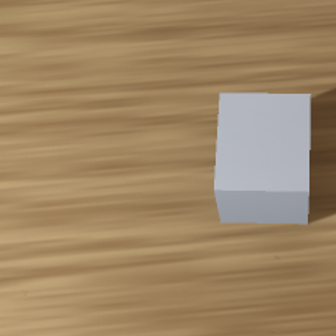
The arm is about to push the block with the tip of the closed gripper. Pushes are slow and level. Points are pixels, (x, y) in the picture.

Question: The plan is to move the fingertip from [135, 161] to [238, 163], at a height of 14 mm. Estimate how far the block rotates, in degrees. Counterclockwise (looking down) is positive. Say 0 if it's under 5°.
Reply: 0
